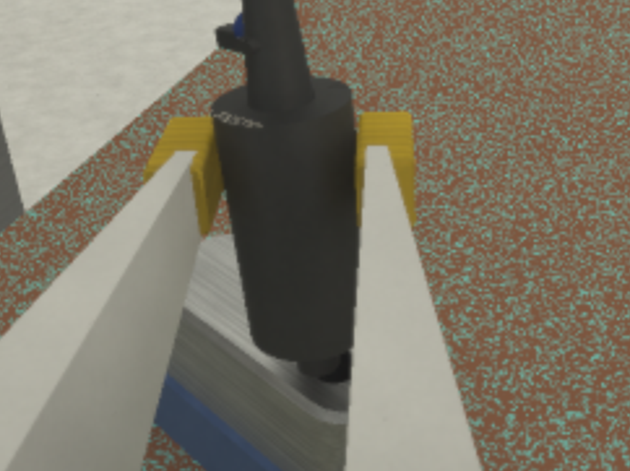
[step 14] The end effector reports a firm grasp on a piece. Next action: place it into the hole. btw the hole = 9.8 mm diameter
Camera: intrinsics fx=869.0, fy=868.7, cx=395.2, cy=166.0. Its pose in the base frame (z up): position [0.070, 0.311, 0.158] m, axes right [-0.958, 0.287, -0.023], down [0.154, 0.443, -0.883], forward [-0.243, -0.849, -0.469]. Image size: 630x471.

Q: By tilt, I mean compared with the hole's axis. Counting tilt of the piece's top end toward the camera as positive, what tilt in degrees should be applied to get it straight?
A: 3°
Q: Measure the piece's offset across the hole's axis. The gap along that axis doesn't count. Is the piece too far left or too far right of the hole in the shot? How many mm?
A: Left, 3.4 mm
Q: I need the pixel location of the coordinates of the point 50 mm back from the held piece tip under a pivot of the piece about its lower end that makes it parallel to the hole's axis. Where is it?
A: [299, 134]
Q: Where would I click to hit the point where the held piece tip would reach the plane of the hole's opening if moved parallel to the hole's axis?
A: [319, 365]
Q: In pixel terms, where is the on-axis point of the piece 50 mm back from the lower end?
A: [285, 128]
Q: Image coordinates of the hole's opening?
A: [336, 366]
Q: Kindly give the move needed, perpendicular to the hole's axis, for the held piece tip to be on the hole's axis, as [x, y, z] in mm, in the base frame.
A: [-3.2, 1.3, 0.0]
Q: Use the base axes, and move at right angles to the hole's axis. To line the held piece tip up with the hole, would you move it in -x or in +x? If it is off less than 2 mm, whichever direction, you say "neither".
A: -x
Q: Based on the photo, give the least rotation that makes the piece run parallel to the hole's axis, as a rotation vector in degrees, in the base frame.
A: [-4, -2, 0]
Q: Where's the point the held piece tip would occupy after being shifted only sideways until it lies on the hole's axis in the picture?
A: [336, 364]
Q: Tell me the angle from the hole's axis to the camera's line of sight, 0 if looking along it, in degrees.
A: 49 deg
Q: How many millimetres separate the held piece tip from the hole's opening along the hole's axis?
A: 0.5 mm
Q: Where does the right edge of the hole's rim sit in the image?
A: [361, 363]
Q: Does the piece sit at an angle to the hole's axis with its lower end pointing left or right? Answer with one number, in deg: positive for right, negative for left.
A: 3
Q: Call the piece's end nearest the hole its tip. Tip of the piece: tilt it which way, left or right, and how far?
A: 3° to the left
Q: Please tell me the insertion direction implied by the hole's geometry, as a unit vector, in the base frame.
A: [0.00, 0.00, -1.00]
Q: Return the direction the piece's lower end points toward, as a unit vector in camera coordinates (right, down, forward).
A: [0.08, 0.90, 0.42]
